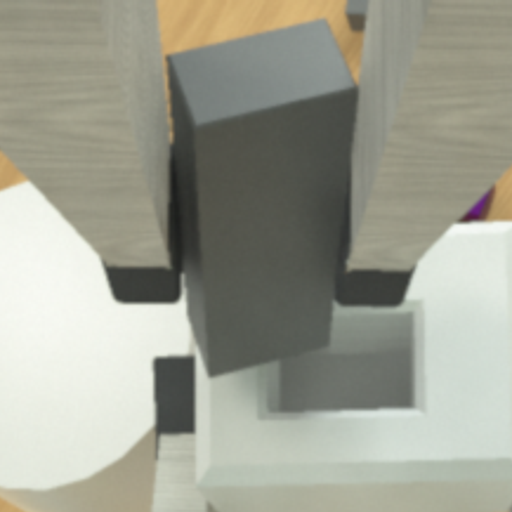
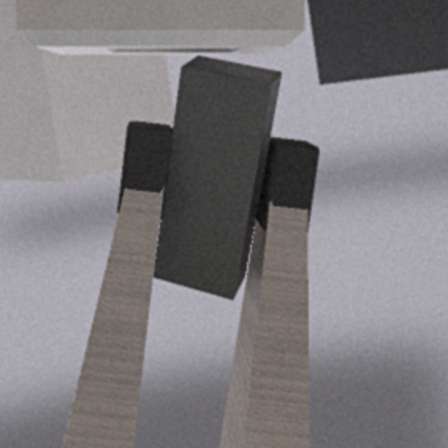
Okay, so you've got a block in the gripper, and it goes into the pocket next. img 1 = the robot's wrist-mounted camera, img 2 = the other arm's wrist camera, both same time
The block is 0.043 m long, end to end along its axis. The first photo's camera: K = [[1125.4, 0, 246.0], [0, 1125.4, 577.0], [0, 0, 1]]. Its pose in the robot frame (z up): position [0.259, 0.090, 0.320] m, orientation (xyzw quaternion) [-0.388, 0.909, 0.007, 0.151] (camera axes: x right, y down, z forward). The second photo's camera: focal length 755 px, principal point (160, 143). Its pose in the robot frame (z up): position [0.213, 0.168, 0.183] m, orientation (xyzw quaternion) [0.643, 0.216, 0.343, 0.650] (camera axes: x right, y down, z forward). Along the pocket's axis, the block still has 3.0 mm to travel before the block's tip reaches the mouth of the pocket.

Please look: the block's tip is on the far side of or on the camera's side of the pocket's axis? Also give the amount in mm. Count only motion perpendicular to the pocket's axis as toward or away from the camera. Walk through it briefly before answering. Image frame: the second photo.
The second photo: tip at (232, 68), pocket at (173, 50)
The first photo: tip at (257, 333), pocket at (340, 360)
Let g be the gap along the axis, d the offset away from the second photo's camera, and s the offset to the right in the second photo
s ≈ 10.4 mm
In the second photo it looks 3.1 mm out along the axis: 1.0 g + 0.05 d = 3.1
In the first photo it looks 5.0 mm out along the axis: 0.29 g + 0.95 d + 0.06 s = 5.0
Solving: g = 2.9 mm, d = 3.7 mm
Final answer: far side, 3.7 mm

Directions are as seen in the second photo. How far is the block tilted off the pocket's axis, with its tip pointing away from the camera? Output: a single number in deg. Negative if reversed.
-16

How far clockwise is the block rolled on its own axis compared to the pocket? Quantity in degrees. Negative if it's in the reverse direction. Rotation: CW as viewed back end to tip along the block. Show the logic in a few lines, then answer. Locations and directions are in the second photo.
Across its tip, its midline runs from (189, 59) to (277, 77)
Matched to the pocket, that would run from (187, 62) to (278, 73)
So it's rolled about 18° counterclockwise
Final answer: -18

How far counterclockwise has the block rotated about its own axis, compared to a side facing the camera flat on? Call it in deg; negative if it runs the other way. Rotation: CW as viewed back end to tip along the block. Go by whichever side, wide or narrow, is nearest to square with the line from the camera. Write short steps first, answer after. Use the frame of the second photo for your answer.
Across its tip, its midline runs from (189, 59) to (277, 77)
Square to the camera, that would run from (187, 61) to (278, 74)
So it's rolled about 12° counterclockwise
Final answer: 12

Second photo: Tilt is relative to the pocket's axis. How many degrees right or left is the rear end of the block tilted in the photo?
8° left.

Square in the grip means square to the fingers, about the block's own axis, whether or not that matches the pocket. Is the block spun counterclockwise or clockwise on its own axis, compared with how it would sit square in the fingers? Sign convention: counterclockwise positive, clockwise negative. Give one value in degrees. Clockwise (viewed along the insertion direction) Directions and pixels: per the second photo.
18
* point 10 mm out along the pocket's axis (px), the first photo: (336, 335)
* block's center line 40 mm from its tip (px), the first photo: (261, 96)
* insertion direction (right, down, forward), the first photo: [0.12, 0.11, 0.99]
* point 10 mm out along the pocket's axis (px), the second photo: (173, 108)
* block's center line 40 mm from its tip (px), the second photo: (201, 264)
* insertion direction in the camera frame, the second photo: [0.00, -1.00, -0.08]
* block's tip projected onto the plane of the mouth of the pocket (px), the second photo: (232, 51)
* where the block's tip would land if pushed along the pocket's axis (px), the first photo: (260, 340)
